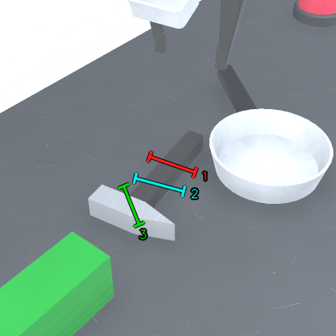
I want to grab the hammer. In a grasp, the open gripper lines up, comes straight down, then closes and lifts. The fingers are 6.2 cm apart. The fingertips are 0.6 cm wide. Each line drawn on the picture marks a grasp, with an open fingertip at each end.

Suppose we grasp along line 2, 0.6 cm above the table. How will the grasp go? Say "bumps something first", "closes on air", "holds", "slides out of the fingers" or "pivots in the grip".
pivots in the grip
